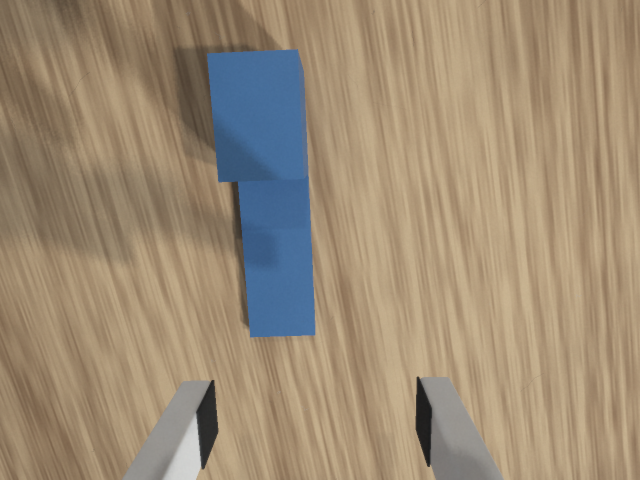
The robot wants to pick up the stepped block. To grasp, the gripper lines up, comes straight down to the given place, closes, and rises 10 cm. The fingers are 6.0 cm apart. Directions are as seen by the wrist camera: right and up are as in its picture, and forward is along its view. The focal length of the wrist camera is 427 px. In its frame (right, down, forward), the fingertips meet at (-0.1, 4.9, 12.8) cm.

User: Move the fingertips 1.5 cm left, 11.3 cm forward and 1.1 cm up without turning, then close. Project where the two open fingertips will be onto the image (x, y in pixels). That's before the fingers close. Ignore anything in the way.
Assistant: (238, 309) and (343, 307)

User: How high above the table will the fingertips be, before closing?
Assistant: 0.4 cm

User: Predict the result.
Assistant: It's held firmly, and lifts cleanly.

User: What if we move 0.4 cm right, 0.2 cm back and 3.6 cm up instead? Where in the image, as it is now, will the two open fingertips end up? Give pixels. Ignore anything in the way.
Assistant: (228, 288) and (430, 284)
